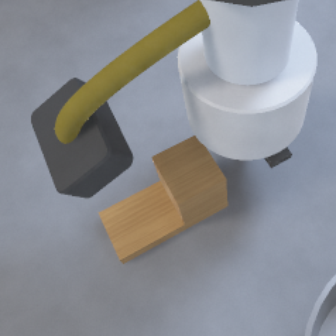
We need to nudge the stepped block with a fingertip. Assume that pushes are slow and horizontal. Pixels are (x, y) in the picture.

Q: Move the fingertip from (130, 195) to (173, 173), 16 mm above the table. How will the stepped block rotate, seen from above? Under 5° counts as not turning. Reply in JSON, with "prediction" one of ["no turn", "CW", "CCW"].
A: {"prediction": "CW"}
